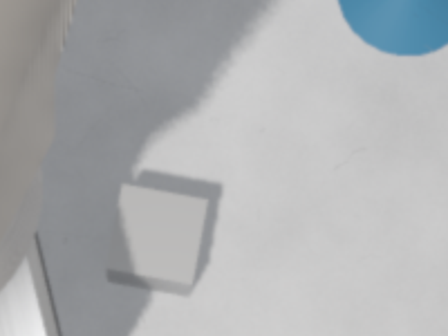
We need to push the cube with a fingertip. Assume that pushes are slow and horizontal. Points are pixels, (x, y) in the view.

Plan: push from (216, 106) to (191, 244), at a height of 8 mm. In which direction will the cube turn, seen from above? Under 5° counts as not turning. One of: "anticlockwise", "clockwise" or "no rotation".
clockwise
